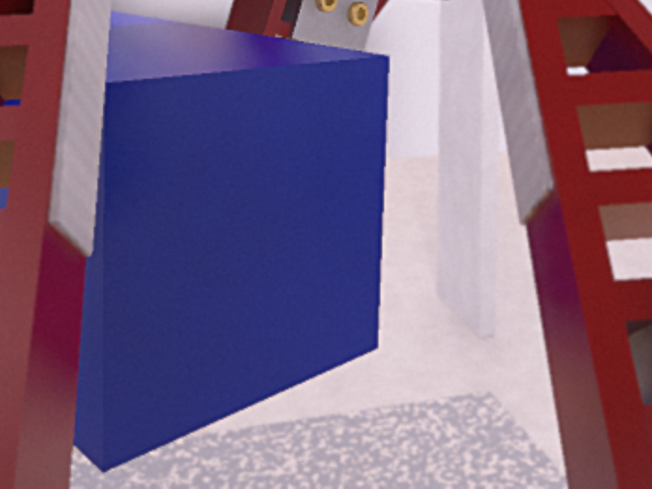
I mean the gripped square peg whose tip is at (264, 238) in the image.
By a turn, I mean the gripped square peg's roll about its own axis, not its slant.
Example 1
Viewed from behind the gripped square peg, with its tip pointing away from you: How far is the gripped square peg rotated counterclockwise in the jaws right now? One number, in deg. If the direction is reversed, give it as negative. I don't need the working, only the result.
-19.0
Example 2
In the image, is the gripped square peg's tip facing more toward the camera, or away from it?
Toward
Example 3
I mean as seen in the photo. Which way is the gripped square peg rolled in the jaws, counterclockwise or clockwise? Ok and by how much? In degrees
Counterclockwise, 19.0°
